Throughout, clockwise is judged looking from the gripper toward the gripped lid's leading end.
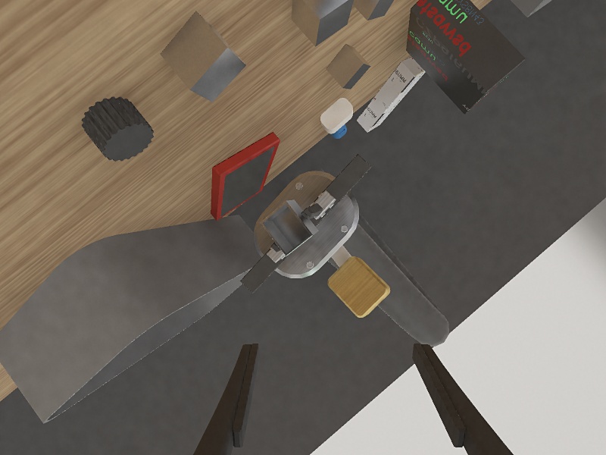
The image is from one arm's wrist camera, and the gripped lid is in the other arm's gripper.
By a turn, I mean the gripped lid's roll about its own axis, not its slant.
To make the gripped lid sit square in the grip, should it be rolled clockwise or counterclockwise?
Clockwise

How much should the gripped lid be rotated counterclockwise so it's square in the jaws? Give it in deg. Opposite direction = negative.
-9
